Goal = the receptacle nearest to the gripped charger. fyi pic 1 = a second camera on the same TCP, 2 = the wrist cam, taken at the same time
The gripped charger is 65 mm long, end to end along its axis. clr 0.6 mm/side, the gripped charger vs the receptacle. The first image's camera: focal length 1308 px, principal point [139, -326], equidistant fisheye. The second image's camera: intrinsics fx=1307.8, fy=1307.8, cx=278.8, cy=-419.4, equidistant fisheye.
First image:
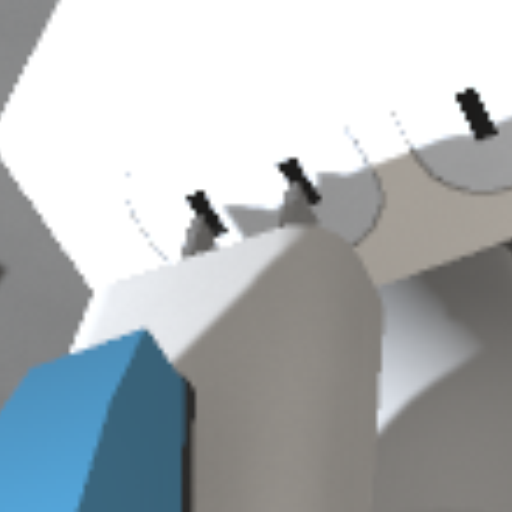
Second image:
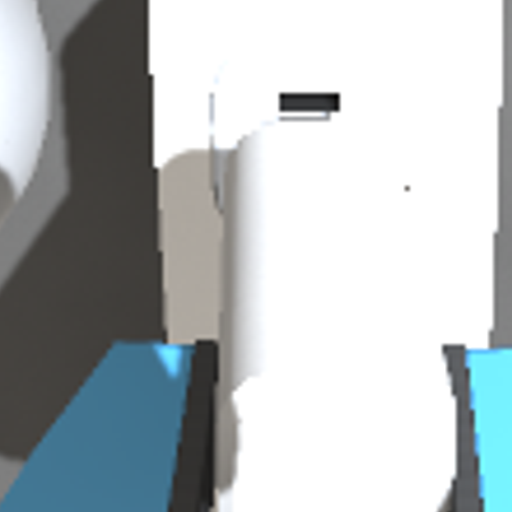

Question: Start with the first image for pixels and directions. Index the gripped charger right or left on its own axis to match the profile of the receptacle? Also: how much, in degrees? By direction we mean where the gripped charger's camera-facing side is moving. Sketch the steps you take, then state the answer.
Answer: Across its tip, its midline runs from [202, 237] to [308, 201]
Matched to the receptacle, that would run from [202, 237] to [308, 200]
So it's rolled about 1° right
Answer: 1 degree left
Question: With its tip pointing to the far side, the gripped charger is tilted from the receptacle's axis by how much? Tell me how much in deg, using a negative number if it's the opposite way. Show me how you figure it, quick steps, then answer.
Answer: Tip at [254, 219]
30 mm back along its center line: [219, 375]
If it were straight, that would be at [222, 391]
The difference has a component of 15.0 px to the near side
At about 6.71 px/mm, that's 15.0 / 6.71 = 2.2 mm
Its back end leans asin(2.2 / 30) = 4° that way, so its tip points to the far side
Answer: 4
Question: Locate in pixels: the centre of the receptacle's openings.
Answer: [252, 199]
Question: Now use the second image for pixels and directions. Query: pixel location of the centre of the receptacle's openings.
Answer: [309, 147]
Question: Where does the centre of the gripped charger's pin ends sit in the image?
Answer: [302, 162]
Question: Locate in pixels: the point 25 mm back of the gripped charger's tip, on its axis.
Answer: [312, 269]
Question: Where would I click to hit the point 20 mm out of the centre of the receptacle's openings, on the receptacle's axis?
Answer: [304, 223]
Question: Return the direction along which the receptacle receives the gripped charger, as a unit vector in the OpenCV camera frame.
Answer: [0.05, -0.01, 1.00]
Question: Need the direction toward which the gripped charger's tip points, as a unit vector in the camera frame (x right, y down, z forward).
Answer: [-0.02, -0.04, 1.00]
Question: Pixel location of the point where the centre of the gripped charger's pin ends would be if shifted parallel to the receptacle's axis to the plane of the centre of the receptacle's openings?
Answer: [303, 150]
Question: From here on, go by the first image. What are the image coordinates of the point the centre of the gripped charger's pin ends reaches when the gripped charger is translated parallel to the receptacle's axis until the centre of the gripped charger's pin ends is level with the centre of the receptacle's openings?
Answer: [258, 202]
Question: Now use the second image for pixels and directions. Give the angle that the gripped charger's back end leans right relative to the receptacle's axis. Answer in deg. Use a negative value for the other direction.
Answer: 4
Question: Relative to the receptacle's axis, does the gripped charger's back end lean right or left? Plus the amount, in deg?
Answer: 4 degrees right
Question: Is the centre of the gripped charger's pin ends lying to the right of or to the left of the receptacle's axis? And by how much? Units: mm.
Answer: 0.7 mm left
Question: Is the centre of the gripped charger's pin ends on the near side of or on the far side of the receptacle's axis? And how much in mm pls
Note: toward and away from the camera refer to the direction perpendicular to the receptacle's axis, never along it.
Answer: 0.5 mm to the far side
